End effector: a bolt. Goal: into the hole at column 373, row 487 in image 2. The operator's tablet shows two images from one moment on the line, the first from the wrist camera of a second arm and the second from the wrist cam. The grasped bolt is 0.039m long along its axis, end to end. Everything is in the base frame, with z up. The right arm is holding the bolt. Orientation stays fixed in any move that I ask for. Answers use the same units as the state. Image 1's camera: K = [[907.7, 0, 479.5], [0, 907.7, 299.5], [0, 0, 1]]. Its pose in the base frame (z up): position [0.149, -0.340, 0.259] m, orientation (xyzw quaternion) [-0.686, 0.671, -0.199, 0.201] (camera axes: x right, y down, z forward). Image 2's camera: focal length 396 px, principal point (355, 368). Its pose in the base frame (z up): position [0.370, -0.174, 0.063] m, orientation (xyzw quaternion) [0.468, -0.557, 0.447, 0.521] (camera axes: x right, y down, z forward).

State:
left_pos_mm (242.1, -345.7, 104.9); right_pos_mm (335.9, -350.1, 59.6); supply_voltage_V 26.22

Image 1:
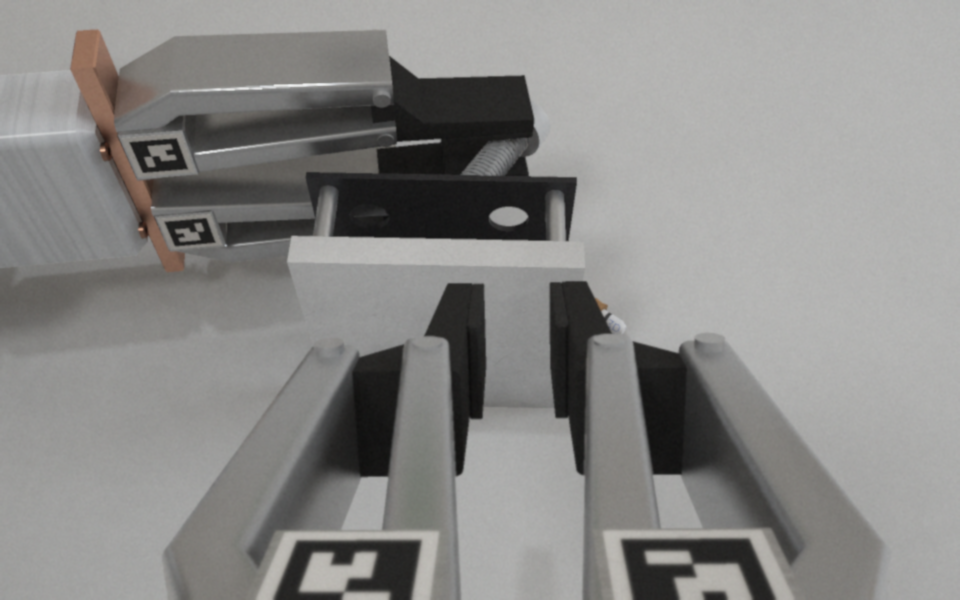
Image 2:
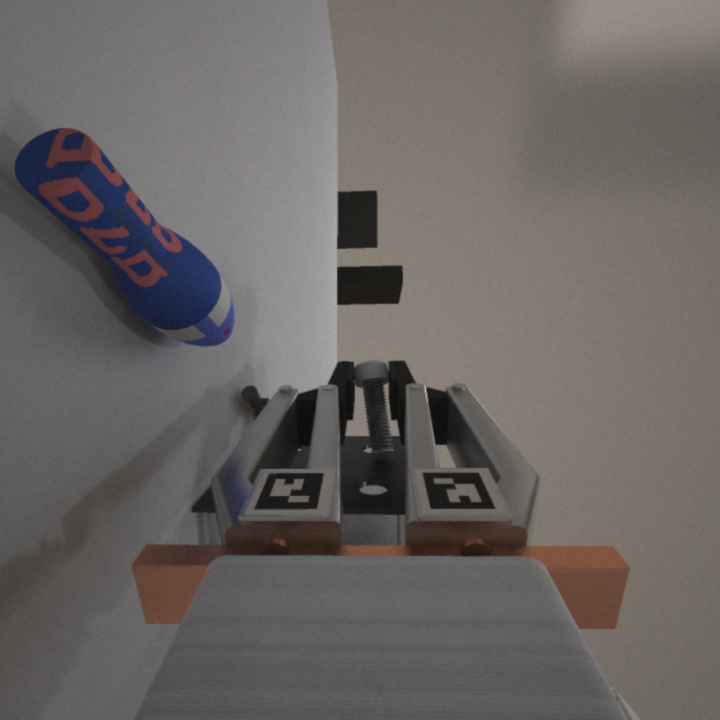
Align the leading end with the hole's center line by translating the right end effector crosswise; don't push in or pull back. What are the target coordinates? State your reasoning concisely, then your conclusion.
Now at (335.9, -350.1, 59.6)
Move by (0.0, 26.2, -3.7)
x: 335.9 + 0.0 = 335.9
y: -350.1 + 26.2 = -323.9
z: 59.6 - 3.7 = 55.9
Final answer: (335.9, -323.9, 55.9)
